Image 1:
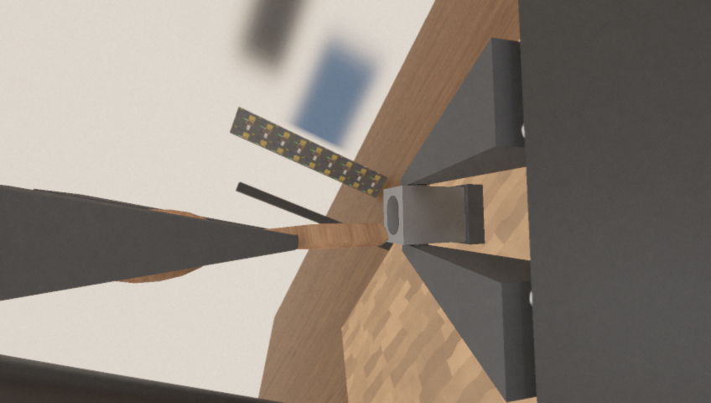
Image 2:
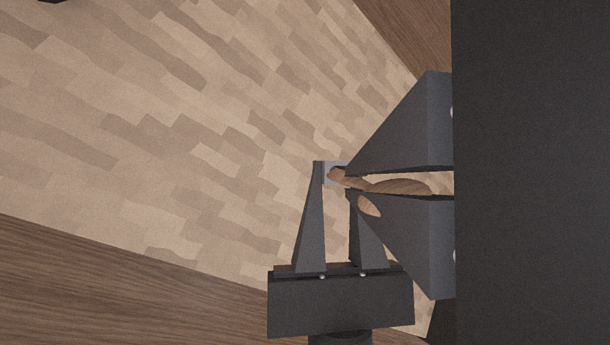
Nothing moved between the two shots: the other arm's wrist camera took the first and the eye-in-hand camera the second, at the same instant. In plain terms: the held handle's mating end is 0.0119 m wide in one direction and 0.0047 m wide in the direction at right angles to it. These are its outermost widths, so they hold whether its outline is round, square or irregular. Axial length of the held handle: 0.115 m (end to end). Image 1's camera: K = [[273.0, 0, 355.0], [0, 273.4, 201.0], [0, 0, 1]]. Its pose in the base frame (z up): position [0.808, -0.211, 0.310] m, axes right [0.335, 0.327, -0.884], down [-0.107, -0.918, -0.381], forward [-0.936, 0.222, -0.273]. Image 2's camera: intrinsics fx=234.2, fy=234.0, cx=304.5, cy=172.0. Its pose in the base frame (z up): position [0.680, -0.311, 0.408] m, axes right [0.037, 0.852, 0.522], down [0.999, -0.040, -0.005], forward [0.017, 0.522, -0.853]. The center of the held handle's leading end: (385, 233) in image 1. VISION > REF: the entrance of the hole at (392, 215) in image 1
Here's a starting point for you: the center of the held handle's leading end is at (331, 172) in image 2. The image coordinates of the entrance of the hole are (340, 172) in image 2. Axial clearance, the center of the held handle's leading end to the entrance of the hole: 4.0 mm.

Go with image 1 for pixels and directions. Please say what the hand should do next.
Swing the held handle's back end 5 degrees further from the camera, pivoting on its leading end. Turn it 30 degrees clockwise, as seen from its back end. Shift the held handle 9 mm toward the top of the picture. Then push it straight in.
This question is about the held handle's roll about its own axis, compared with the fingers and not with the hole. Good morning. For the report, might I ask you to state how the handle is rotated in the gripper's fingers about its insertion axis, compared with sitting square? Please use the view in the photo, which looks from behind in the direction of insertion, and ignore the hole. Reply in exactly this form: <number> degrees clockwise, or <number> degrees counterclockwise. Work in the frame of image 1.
30 degrees counterclockwise
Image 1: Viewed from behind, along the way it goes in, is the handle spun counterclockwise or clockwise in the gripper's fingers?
counterclockwise
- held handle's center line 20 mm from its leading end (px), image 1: (348, 235)
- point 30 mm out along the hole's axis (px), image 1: (335, 215)
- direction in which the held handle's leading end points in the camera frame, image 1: [0.91, 0.01, 0.42]
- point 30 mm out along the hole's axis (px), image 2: (353, 173)
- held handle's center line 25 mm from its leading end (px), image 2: (340, 176)
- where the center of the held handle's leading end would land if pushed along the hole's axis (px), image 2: (330, 172)
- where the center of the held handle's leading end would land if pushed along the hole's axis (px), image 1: (393, 233)
